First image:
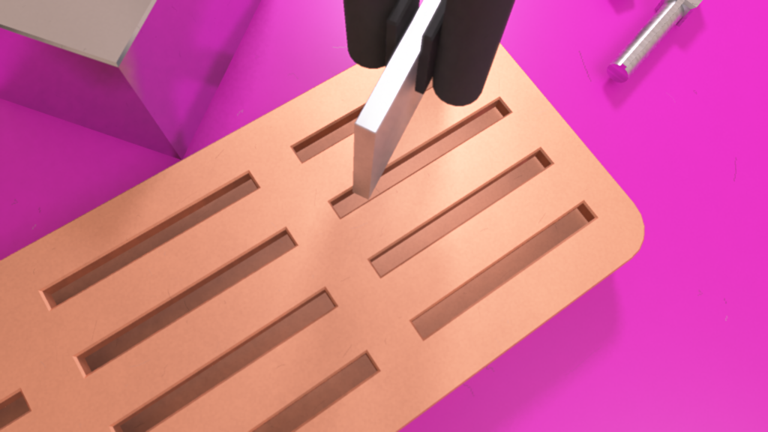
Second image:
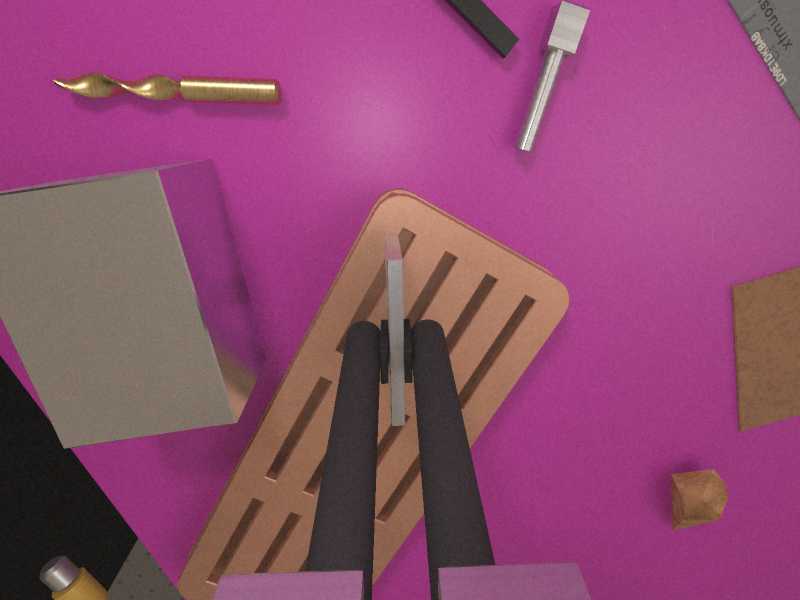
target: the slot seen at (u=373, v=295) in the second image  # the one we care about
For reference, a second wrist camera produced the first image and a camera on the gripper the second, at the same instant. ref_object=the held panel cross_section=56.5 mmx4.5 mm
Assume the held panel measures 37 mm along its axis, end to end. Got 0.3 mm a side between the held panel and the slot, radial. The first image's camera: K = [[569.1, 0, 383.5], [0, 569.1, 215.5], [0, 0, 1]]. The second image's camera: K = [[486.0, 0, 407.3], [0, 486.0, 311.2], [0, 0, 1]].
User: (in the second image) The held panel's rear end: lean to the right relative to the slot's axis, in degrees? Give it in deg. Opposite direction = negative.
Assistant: 0
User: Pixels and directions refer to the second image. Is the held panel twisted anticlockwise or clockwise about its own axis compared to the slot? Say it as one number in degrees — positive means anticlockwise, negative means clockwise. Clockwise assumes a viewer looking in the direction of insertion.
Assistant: 30
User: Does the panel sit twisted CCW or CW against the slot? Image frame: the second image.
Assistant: It sits twisted 30° CCW.
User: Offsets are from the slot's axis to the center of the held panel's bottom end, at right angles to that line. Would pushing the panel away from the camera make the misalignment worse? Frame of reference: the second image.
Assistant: Yes
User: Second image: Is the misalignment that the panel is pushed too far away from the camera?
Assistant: Yes
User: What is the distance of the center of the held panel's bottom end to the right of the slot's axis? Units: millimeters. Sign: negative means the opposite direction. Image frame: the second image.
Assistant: 7.2
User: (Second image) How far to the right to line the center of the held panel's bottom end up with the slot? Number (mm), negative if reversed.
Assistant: -7.2
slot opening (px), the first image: [384, 103]
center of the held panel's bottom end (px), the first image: [407, 107]
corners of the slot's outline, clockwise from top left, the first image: [292, 146], [460, 50], [470, 63], [302, 161]
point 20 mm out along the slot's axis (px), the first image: [390, 63]
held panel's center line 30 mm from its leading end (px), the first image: [421, 39]
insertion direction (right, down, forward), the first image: [-0.06, 0.31, 0.95]
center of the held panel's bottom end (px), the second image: [392, 306]
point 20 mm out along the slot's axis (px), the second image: [373, 314]
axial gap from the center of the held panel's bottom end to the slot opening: 7.1 mm
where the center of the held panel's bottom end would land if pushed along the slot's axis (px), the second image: [392, 299]
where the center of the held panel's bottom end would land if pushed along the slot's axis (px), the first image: [405, 119]
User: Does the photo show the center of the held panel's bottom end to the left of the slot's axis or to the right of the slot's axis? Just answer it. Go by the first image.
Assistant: right
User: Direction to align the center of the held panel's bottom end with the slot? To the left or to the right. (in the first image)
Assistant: left
